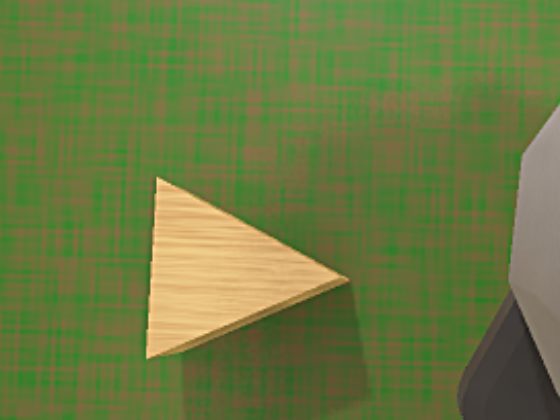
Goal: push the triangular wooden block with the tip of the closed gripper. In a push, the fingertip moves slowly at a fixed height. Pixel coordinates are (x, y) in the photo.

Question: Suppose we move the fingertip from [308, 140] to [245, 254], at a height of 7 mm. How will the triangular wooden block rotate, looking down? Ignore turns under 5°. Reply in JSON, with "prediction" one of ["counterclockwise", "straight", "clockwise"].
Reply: {"prediction": "straight"}
